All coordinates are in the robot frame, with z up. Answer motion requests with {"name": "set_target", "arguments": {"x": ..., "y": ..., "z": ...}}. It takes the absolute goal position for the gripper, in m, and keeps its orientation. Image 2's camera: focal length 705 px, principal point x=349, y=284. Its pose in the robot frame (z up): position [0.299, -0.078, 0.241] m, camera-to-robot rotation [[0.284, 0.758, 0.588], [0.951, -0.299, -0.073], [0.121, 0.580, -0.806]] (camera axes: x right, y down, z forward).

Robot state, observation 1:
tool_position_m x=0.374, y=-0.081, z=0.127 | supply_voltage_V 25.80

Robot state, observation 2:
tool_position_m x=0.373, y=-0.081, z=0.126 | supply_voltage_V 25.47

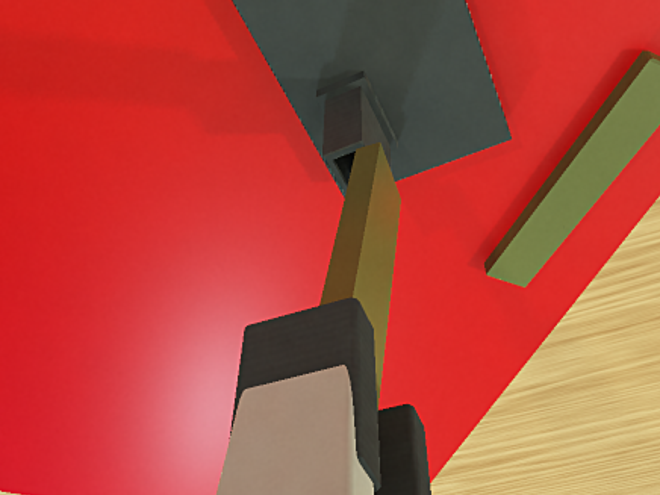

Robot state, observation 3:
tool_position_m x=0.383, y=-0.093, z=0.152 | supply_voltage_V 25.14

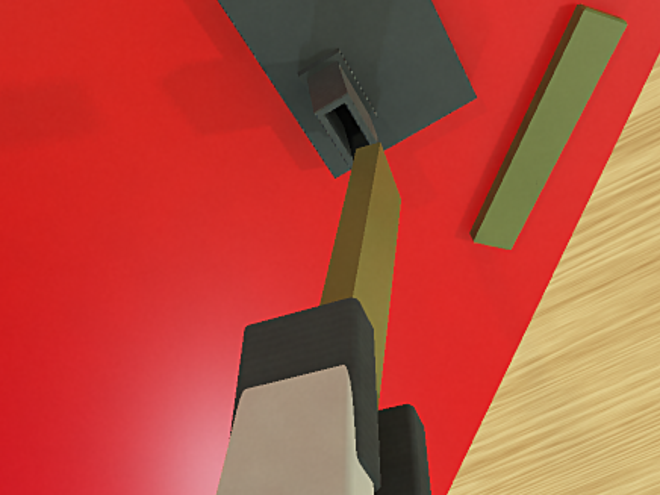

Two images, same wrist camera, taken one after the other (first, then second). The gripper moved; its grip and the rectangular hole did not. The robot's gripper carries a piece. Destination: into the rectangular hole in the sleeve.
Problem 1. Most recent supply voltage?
25.14 V
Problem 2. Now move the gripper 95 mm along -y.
{"name": "set_target", "arguments": {"x": 0.383, "y": -0.188, "z": 0.152}}
